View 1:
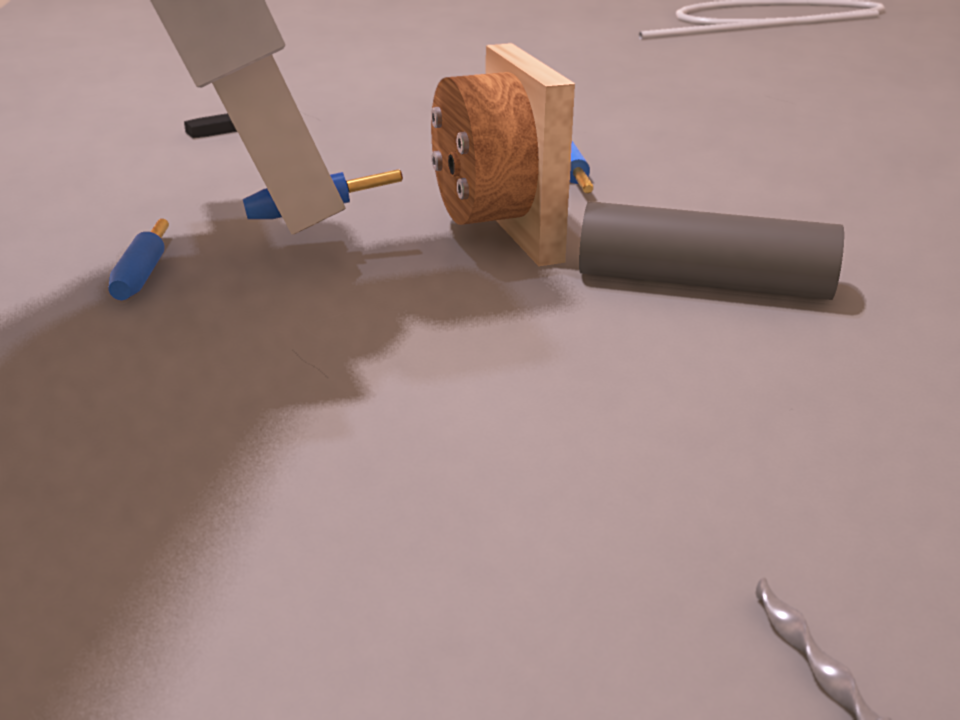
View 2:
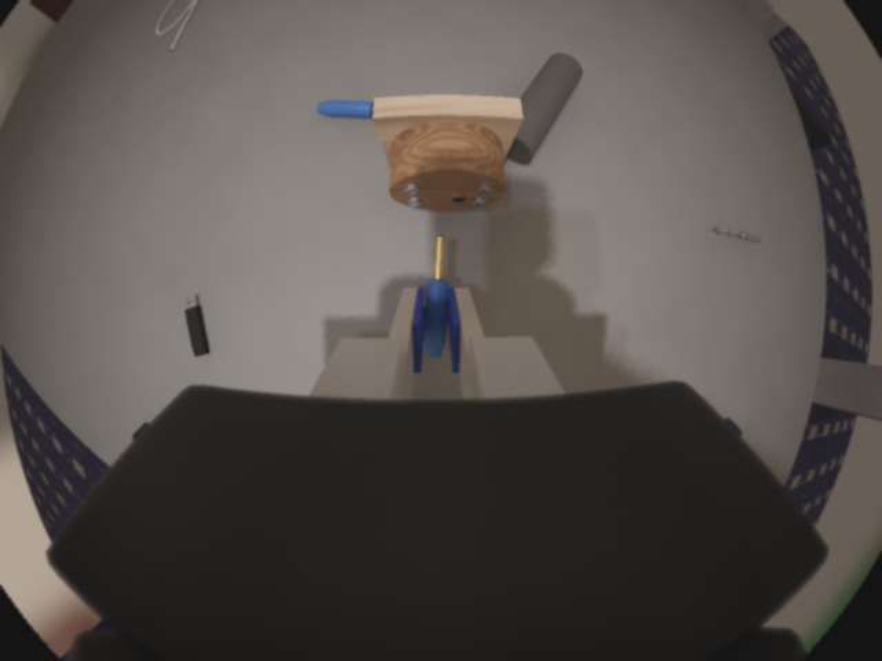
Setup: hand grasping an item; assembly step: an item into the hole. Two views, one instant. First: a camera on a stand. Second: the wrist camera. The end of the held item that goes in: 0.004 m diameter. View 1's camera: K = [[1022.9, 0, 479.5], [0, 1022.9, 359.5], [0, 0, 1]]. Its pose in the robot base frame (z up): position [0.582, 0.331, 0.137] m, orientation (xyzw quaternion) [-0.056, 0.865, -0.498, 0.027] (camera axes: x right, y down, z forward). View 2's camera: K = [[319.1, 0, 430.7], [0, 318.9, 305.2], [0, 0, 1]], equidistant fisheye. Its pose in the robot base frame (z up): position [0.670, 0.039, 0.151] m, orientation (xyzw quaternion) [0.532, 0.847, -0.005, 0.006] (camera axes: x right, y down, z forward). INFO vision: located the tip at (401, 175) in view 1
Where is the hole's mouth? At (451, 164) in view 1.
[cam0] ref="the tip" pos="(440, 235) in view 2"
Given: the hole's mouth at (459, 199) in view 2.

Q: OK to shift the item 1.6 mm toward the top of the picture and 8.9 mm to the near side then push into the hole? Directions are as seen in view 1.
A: Not yet. Tilt the item's rear end 6 degrees toward the top of the picture and 6 degrees to the near side, pivoting on its tip. Then make that move, and push it straight in.
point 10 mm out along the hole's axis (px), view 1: (420, 167)
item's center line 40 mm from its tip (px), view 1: (276, 202)
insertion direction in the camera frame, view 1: [0.94, -0.16, 0.29]
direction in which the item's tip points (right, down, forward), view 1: [0.96, -0.24, 0.17]
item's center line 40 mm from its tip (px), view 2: (435, 333)
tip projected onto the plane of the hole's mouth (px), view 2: (439, 203)
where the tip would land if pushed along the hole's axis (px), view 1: (444, 170)
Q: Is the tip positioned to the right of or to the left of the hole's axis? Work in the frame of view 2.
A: left
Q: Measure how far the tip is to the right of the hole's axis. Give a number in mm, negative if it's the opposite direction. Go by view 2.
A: -8.0
